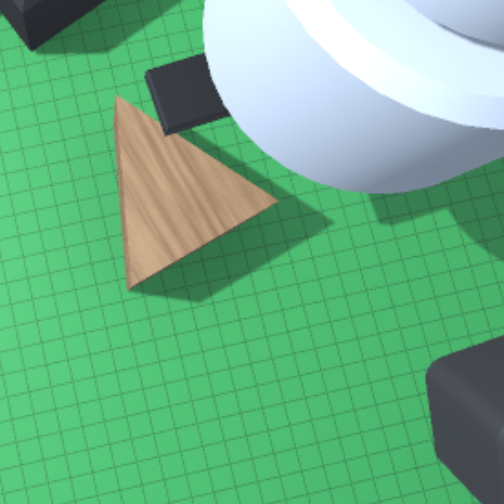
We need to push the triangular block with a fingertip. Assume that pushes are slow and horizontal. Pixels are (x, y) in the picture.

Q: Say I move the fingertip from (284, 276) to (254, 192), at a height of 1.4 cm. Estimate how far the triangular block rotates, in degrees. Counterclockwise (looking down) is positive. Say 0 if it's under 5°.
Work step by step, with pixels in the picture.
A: In the picture, it goes mostly up.
The center of mass is at (170, 200).
The push's line passes right of the center of mass.
Pushing up, right of the center of mass, turns it counterclockwise.
Answer: 24
